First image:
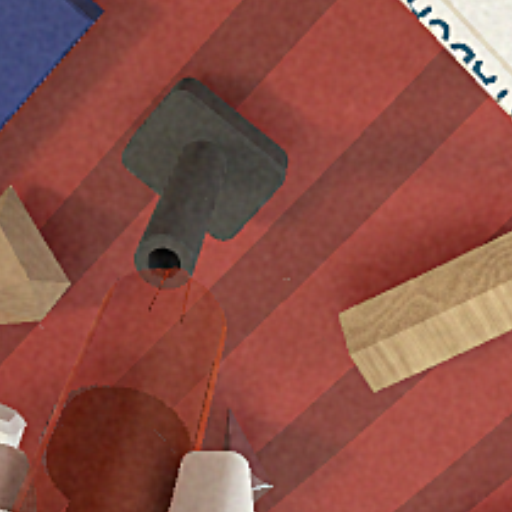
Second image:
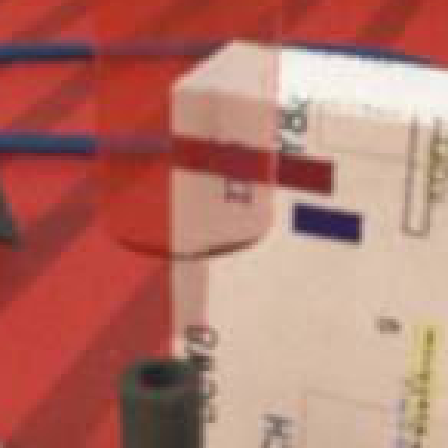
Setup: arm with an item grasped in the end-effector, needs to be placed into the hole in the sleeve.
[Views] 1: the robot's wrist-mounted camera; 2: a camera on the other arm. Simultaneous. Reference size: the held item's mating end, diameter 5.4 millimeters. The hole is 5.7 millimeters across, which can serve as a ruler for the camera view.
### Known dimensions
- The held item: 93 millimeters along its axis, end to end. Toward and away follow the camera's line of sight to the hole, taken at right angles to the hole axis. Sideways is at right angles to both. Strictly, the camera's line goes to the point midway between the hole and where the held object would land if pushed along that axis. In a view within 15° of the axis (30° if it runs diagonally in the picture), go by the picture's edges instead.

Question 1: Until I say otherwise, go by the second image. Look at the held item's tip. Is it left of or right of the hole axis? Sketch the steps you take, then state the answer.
Tip at (186, 329), hole at (160, 375)
Gap along the axis ≈ 5.6 mm
Pushed straight in, it lands at (186, 370)
Its miss has a component of 25.4 px right
Scale that way ≈ 8.41 px/mm
Offset = 25.4 / 8.41 = 3.0 mm
Answer: right
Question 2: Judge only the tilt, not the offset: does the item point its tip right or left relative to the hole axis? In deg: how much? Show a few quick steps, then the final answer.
Tip at (186, 329)
30 mm back along its center line: (187, 82)
If it were straight, that would be at (185, 80)
The difference has a component of 1.3 px right
At about 9.57 px/mm, that's 1.3 / 9.57 = 0.1 mm
Its tail end leans asin(0.1 / 30) = 0° that way
Answer: 0°
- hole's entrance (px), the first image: (163, 263)
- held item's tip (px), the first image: (177, 279)
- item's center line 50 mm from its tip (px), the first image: (113, 473)
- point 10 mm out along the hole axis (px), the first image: (153, 291)
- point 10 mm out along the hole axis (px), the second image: (159, 301)
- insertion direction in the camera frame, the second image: [0.01, 0.85, 0.53]
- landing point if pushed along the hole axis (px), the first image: (183, 263)
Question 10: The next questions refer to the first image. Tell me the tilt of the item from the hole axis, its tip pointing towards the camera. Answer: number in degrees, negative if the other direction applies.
1
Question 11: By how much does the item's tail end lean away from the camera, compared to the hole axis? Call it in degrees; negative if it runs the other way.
1
